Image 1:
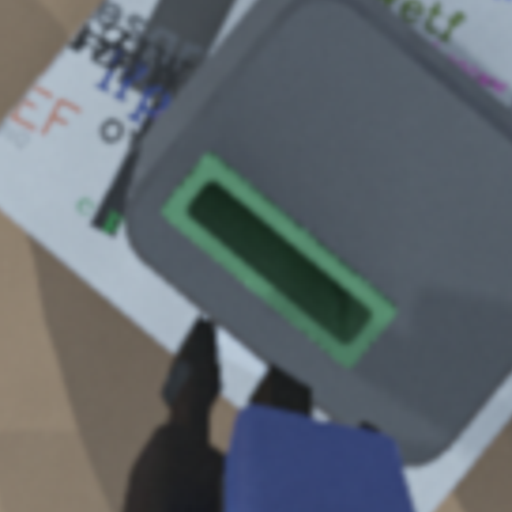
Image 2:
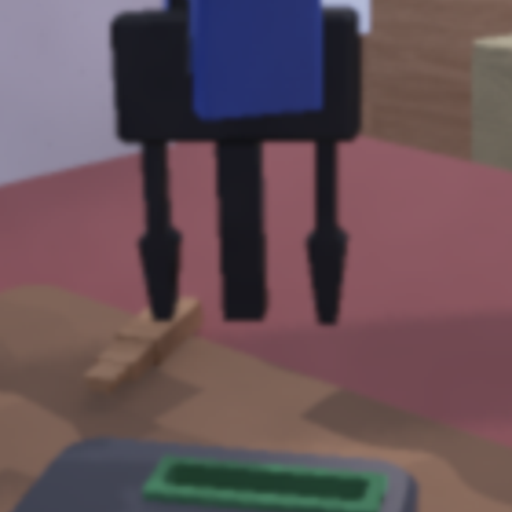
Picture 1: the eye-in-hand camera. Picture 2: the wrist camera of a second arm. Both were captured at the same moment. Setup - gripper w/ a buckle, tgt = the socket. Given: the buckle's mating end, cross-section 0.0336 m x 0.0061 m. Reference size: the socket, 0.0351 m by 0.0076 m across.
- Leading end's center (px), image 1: [279, 391]
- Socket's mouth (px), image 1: [279, 262]
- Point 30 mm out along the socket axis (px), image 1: [286, 356]
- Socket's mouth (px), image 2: [264, 481]
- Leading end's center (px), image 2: [245, 316]
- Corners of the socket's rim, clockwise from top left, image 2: [172, 462], [370, 478], [363, 501], [159, 484]
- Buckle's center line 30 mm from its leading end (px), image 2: [238, 136]
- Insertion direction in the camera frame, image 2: [0.02, 0.91, 0.42]
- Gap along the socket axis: 27.9 mm
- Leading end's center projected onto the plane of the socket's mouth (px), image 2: [254, 465]
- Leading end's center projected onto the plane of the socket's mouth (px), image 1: [273, 298]
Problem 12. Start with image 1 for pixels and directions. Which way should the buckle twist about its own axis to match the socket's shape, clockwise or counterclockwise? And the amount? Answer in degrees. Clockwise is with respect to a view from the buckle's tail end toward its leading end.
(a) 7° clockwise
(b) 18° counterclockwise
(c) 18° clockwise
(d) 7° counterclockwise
a
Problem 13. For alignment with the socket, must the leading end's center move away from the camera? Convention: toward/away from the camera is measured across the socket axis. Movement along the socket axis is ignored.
No
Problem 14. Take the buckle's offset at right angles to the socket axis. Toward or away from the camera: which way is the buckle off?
Away from the camera
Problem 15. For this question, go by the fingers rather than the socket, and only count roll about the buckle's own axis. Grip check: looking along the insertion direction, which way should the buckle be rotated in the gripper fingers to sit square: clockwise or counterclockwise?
Counterclockwise
